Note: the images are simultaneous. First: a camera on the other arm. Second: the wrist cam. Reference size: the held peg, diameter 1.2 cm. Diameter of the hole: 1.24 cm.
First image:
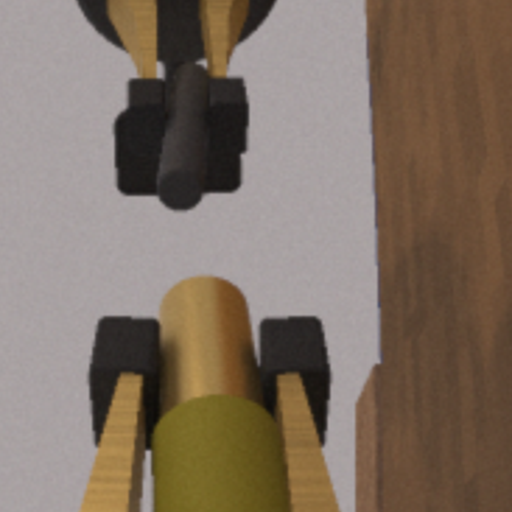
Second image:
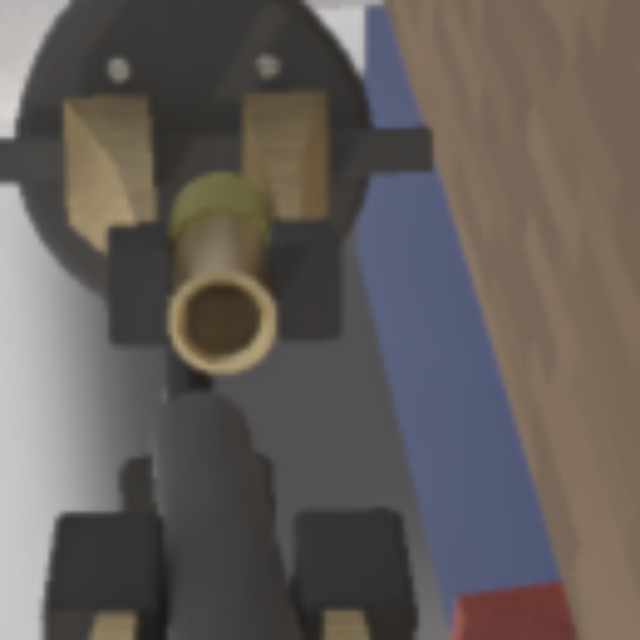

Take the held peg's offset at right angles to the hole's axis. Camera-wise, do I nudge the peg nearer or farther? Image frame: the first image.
nearer

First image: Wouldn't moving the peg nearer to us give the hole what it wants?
Yes

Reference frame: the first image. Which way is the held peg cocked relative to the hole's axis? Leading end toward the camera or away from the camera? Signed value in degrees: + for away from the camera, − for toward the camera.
0

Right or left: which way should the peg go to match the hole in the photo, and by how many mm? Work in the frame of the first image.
Right, 3.0 mm

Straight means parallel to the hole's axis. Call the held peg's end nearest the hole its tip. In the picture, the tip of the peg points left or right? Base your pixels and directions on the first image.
left

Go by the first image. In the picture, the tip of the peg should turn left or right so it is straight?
right
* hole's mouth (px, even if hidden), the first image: (203, 313)
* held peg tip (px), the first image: (179, 191)
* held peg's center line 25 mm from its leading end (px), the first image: (184, 151)
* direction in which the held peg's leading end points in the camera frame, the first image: [-0.02, 0.42, -0.91]
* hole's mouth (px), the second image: (222, 321)
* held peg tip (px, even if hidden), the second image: (200, 435)
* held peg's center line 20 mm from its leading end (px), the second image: (211, 503)
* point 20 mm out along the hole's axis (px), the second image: (222, 363)
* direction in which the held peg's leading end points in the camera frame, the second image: [-0.05, -0.26, 0.96]
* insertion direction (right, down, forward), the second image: [0.03, -0.26, 0.97]
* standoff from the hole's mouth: 64.8 mm
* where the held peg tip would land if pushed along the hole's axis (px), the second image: (204, 284)
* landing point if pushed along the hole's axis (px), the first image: (189, 341)
